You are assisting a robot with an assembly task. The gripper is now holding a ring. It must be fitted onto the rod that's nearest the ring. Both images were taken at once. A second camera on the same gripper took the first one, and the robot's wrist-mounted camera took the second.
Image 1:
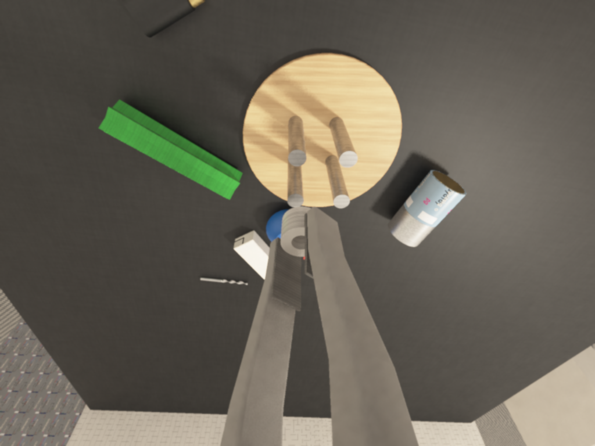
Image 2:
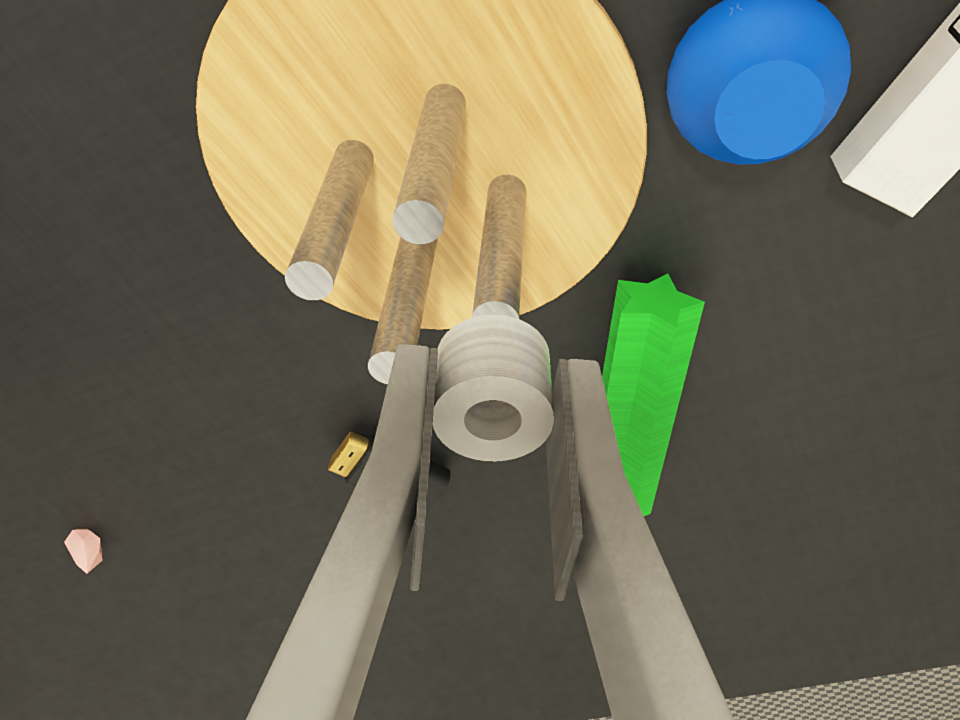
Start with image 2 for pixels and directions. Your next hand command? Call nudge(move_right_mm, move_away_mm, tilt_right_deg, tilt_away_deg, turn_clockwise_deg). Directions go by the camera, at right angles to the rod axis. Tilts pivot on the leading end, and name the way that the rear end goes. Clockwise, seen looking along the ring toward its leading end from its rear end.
nudge(-0.2, 4.5, -3, 0, 0)
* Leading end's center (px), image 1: [301, 221]
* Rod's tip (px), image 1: [295, 200]
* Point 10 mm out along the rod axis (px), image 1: [295, 209]
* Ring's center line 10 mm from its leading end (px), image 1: [301, 232]
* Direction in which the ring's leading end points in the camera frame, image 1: [0.01, -0.67, 0.75]
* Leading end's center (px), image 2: [493, 357]
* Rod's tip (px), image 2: [495, 320]
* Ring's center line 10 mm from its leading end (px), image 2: [492, 390]
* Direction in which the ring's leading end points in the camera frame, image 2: [0.01, -0.67, 0.75]
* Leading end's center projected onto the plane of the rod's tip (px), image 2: [497, 304]
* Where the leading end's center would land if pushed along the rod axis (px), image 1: [300, 204]
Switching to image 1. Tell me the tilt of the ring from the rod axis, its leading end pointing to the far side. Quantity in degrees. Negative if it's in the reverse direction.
-3
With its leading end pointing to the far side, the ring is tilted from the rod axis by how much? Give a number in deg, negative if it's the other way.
-3
